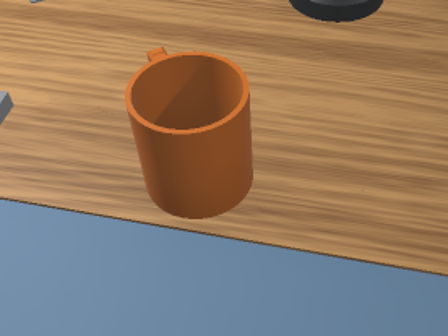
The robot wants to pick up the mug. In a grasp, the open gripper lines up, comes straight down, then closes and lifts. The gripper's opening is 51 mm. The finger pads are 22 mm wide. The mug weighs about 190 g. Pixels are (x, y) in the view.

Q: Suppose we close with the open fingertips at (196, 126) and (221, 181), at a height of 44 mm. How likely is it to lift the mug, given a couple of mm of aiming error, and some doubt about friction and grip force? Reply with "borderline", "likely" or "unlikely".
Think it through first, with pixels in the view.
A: Way in: clear.
The fingers overlap it by 35 mm from their tips.
Width at the pads: 6 mm
Once gripped, the pads press on it about 5° from head-on.
Weight: about 190 g
Center of mass: (191, 137), 41 mm horizontally from the middle of where it's gripped
The pads can hold that.
Answer: likely
